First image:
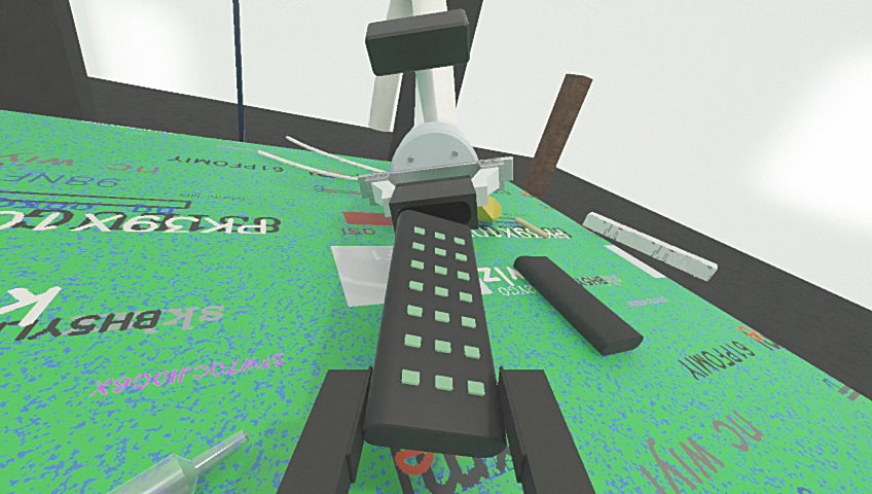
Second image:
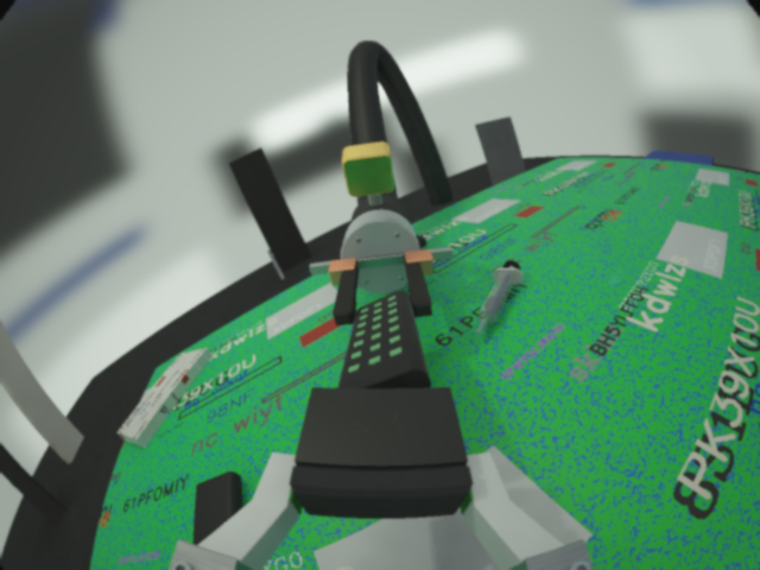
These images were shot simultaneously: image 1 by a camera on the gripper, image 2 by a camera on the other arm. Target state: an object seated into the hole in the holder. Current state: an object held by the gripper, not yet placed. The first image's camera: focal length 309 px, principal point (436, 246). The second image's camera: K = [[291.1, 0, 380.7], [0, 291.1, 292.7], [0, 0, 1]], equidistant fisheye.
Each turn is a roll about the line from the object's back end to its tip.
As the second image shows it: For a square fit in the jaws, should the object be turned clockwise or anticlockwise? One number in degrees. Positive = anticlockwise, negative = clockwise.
-18

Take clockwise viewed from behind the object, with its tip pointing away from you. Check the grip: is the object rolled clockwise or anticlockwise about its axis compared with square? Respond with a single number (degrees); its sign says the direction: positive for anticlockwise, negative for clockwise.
-18
